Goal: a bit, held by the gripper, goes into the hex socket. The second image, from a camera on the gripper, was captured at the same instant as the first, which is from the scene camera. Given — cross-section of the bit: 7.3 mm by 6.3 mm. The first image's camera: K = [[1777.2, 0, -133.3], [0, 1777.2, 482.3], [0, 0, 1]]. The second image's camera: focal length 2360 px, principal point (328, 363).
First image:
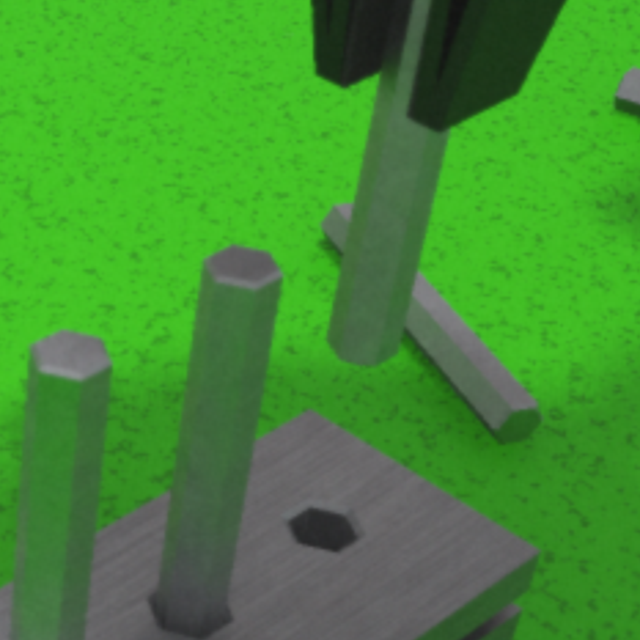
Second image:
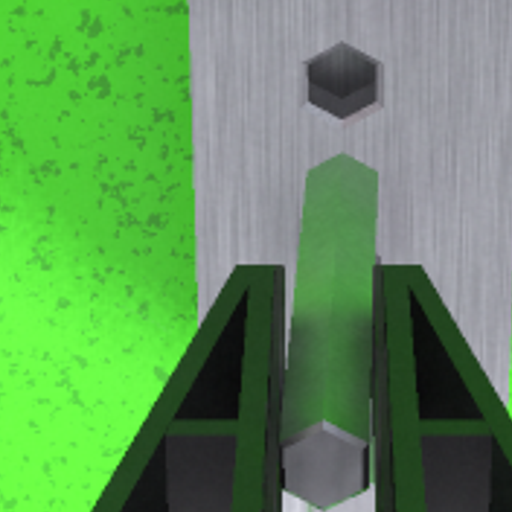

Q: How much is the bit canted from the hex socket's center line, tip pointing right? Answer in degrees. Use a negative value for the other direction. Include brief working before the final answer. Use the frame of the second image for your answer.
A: Tip at (342, 188)
50 mm back along its center line: (324, 459)
If it were straight, that would be at (346, 495)
The difference has a component of 21.5 px left
At about 14.24 px/mm, that's 21.5 / 14.24 = 1.5 mm
Its tail end leans asin(1.5 / 50) = 2° that way, so its tip points right
Answer: 2

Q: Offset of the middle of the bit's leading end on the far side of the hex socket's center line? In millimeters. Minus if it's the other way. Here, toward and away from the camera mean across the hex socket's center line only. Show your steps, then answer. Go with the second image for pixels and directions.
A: The second image: tip at (342, 188), hex socket at (342, 86)
The first image: tip at (360, 350), hex socket at (323, 524)
Let g be the gap along the axis, d the offset away from the second image's camera, and s the offset to the right in the second image
s ≈ -0.1 mm
In the second image it looks 9.0 mm out along the axis: 0.39 g + 0.92 d = 9.0
In the first image it looks 18.1 mm out along the axis: 0.77 g - 0.54 d - 0.34 s = 18.1
Solving: g = 23.4 mm, d = -0.1 mm
Answer: -0.1

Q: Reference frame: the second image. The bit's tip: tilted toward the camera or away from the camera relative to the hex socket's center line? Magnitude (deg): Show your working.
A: Tip at (342, 188)
50 mm back along its center line: (324, 459)
If it were straight, that would be at (346, 495)
The difference has a component of 35.0 px toward the camera
At about 12.02 px/mm, that's 35.0 / 12.02 = 2.9 mm
Its tail end leans asin(2.9 / 50) = 3° that way, so its tip points away from the camera
Answer: away, 3 degrees
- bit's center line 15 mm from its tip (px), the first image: (389, 219)
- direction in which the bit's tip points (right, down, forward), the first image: [-0.02, 0.80, 0.60]
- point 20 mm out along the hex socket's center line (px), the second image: (343, 173)
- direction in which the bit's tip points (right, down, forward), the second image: [0.03, -0.45, 0.89]
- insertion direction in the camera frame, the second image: [0.00, -0.50, 0.87]
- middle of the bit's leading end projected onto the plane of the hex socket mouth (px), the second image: (341, 84)
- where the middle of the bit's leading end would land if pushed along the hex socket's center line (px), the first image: (323, 523)
